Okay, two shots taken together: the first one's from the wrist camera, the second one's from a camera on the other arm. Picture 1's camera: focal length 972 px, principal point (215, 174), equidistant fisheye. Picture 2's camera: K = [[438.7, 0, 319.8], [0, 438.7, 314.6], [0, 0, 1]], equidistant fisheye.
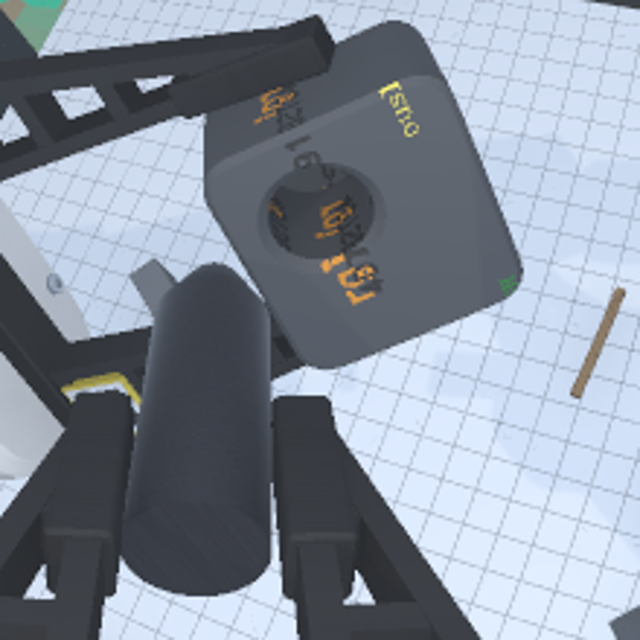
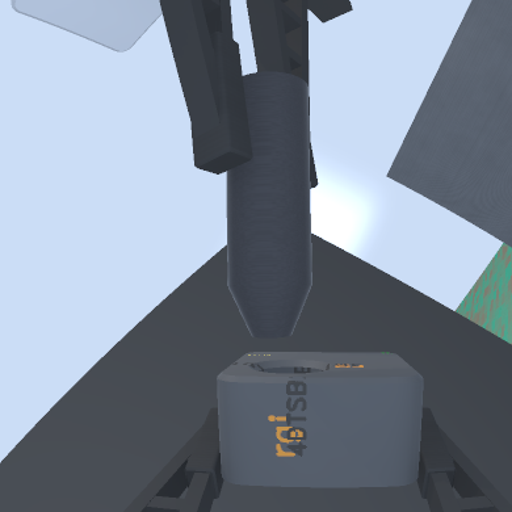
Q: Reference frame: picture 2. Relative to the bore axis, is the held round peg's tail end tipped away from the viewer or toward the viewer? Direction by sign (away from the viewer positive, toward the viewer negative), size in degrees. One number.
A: -1.7

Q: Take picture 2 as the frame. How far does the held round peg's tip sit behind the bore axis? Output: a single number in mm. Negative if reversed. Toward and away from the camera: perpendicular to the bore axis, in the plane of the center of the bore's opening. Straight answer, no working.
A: -16.5

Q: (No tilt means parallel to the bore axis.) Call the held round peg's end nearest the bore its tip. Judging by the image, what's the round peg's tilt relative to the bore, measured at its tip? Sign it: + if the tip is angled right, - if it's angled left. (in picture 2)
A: 1.6°

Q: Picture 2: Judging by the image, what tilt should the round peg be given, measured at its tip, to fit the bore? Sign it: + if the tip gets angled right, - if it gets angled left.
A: -1.6°

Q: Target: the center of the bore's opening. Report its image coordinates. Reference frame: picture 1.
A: (322, 220)

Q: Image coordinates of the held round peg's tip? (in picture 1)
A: (214, 284)

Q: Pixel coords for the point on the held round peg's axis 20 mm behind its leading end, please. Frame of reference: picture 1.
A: (208, 373)

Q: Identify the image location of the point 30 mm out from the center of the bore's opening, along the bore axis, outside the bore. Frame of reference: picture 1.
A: (344, 346)

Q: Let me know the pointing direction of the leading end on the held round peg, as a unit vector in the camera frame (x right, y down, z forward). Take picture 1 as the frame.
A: [0.04, -0.48, 0.88]

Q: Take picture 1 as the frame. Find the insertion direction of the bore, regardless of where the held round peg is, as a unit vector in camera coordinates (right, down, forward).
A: [0.00, -0.48, 0.88]

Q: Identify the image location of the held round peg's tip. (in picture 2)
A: (271, 335)

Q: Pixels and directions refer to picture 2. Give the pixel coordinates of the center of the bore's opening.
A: (291, 365)

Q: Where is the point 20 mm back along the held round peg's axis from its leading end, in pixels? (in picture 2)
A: (269, 230)

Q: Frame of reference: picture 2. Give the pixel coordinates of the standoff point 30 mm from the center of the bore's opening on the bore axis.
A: (291, 235)

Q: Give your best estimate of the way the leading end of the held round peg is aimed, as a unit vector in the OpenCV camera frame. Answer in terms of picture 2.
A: [0.02, 1.00, 0.08]

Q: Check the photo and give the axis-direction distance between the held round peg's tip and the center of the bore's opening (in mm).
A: 8.7

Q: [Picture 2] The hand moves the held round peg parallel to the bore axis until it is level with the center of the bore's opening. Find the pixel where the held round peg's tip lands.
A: (272, 380)

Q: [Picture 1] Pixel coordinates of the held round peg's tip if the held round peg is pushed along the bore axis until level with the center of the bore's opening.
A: (214, 251)
